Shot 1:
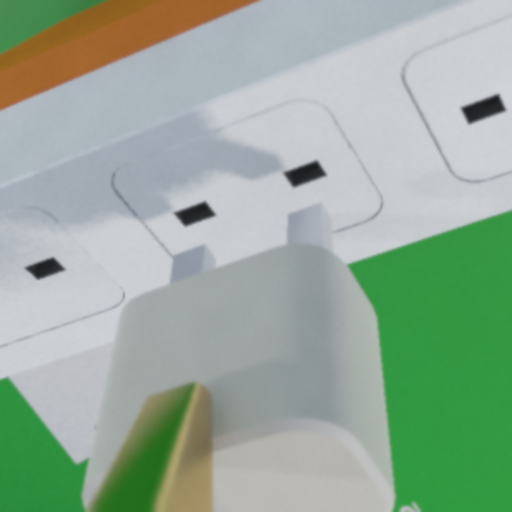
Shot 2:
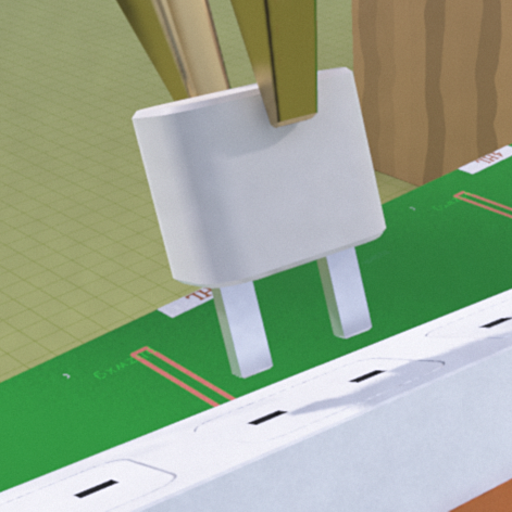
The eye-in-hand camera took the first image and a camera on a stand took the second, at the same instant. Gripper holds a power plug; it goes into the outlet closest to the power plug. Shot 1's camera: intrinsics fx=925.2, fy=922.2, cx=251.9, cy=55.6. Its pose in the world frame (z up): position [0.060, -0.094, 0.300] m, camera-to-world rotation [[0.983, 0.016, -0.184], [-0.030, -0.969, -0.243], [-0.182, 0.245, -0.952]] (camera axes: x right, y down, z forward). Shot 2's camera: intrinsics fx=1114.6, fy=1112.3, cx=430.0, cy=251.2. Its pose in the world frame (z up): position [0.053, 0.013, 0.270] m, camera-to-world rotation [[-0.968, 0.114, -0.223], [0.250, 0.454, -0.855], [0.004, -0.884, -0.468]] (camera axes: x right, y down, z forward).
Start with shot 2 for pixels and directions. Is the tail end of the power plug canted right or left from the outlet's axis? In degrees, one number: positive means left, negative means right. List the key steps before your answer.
Tip at (304, 352)
30 mm back along its center line: (268, 197)
If it were straight, that would be at (259, 197)
The difference has a component of 8.4 px right
At about 5.52 px/mm, that's 8.4 / 5.52 = 1.5 mm
Its tail end leans asin(1.5 / 30) = 3° that way, so its tip points left
Answer: -3
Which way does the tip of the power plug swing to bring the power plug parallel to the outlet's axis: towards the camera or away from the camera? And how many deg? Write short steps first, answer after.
If it were straight, the power plug would be seen about 80° from end-on
It's seen about 74° from end-on
Its tail end leans 80 - 74 = 6° towards the camera, so its tip points away from the camera
Answer: 6° towards
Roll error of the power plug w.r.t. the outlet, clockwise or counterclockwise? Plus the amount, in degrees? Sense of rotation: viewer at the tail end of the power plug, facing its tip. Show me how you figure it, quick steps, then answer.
Across its tip, its midline runs from (237, 378) to (366, 327)
Matched to the outlet, that would run from (237, 377) to (367, 328)
So it's rolled about 0°
Answer: 0°
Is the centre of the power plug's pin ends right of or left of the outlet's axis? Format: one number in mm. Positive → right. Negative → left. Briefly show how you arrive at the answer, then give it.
Tip at (304, 352), outlet at (318, 396)
Gap along the axis ≈ 8.7 mm
Pushed straight in, it lands at (317, 395)
Its miss has a component of 1.1 px left
Scale that way ≈ 5.38 px/mm
Offset = 1.1 / 5.38 = 0.2 mm
Answer: -0.2
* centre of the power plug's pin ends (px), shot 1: (251, 234)
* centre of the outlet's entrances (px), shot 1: (249, 194)
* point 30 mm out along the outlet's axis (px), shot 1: (252, 337)
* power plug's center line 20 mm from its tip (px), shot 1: (246, 325)
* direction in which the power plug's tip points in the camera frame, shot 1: [0.04, -0.53, 0.85]
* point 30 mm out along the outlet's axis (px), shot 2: (273, 242)
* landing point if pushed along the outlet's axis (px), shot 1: (250, 197)
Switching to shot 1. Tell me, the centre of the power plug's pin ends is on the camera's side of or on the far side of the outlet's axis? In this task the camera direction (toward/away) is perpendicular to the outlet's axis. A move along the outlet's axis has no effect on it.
far side
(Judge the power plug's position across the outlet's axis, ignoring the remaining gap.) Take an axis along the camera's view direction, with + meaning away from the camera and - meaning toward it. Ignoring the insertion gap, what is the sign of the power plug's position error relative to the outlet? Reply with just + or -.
+
